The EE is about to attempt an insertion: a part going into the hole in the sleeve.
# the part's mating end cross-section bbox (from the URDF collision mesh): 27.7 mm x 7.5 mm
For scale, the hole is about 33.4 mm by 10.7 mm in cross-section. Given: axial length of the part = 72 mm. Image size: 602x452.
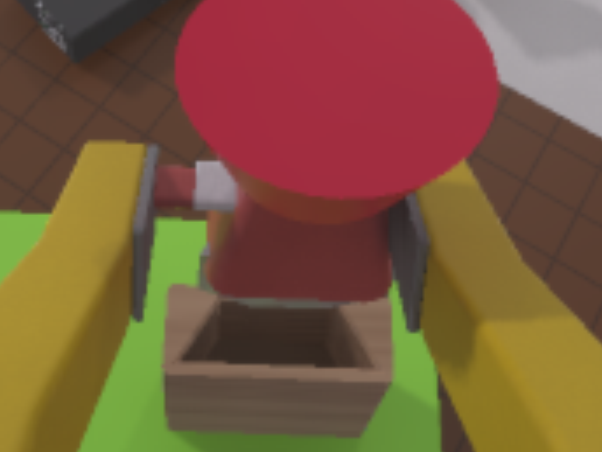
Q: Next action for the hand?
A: It's lined up and straight, so slide it straight in.
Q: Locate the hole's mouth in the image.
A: (278, 332)
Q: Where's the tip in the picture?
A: (286, 297)
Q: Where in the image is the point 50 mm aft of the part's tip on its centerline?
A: (316, 159)
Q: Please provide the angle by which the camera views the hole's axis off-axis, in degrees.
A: 17°
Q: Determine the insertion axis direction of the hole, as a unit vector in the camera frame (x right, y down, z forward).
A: [-0.05, 0.57, 0.82]
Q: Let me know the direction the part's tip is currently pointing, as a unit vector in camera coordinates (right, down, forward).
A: [-0.05, 0.57, 0.82]
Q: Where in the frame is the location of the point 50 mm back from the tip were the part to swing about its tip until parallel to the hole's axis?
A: (316, 159)
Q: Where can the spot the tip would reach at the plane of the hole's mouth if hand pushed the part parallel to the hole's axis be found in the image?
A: (278, 332)
